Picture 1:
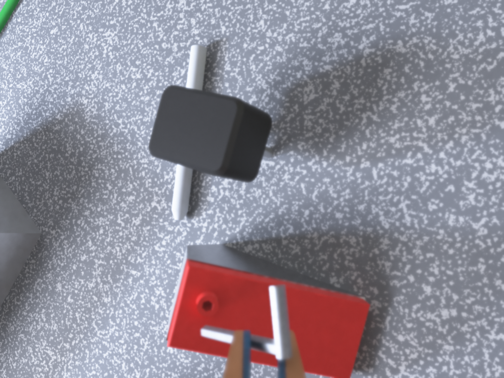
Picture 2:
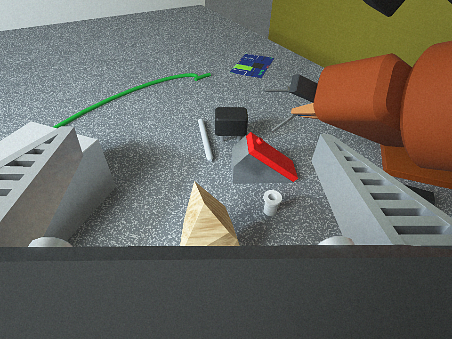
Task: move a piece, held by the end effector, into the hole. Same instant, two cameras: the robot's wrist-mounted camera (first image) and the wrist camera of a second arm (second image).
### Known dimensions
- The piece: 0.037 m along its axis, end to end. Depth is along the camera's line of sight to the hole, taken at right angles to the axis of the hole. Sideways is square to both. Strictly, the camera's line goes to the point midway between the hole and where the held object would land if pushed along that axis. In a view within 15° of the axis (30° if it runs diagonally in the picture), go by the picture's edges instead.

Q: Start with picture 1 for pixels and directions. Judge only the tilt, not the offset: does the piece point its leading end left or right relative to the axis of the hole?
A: left
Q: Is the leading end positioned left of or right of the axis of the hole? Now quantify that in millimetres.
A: left, 1.2 mm
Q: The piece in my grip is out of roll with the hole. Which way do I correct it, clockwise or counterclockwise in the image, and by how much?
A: Clockwise, by 15°.
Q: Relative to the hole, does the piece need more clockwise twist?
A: Yes.
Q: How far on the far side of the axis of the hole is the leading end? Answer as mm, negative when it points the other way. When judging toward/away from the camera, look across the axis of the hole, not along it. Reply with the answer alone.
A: 1.9
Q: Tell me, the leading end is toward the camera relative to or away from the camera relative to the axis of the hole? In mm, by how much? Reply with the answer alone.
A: away, 1.9 mm
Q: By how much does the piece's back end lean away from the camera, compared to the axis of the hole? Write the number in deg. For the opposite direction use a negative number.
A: -13
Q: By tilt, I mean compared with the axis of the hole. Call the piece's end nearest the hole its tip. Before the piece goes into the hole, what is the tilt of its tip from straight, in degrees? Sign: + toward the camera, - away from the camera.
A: -13°
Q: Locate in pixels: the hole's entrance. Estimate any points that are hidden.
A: [207, 306]
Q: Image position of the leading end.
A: [205, 331]
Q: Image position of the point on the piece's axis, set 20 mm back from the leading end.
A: [244, 340]
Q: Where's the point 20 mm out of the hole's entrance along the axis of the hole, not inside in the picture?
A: [210, 333]
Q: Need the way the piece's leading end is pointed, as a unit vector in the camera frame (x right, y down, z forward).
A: [-0.53, 0.17, 0.83]
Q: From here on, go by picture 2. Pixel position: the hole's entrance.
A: [261, 139]
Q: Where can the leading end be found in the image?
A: [272, 131]
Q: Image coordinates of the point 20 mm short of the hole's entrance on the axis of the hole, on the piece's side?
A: [277, 125]
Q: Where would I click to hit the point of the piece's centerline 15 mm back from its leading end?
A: [285, 121]
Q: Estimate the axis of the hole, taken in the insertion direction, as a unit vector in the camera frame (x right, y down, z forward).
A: [-0.64, 0.57, 0.51]
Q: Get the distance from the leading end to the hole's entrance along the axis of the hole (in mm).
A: 13.7 mm
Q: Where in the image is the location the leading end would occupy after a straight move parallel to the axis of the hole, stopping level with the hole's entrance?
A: [261, 141]
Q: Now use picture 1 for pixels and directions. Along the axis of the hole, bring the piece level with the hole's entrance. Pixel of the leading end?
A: [204, 312]
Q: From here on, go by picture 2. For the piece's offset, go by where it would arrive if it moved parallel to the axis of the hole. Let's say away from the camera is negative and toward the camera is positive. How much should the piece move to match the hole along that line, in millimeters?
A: -2.1 mm
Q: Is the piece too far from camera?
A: No
